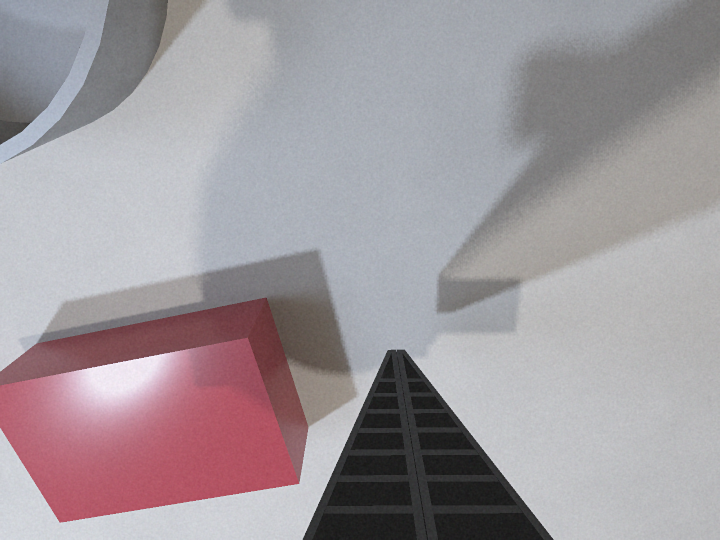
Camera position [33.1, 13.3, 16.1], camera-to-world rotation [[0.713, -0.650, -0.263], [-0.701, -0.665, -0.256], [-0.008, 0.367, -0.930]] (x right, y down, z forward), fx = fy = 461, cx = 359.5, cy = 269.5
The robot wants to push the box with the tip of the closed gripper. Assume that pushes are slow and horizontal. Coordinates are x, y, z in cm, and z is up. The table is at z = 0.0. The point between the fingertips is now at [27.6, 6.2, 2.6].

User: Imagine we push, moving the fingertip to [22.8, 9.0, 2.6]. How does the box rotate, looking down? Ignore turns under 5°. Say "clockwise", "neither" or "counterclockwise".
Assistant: neither

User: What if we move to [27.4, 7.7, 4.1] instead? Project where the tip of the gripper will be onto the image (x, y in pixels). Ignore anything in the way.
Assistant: [359, 371]

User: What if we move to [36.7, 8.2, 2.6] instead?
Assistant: [583, 131]

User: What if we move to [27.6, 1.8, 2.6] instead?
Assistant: [477, 442]

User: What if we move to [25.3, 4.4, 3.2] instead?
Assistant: [382, 447]

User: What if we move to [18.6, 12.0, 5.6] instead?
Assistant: [50, 484]

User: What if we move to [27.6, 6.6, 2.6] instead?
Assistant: [387, 361]
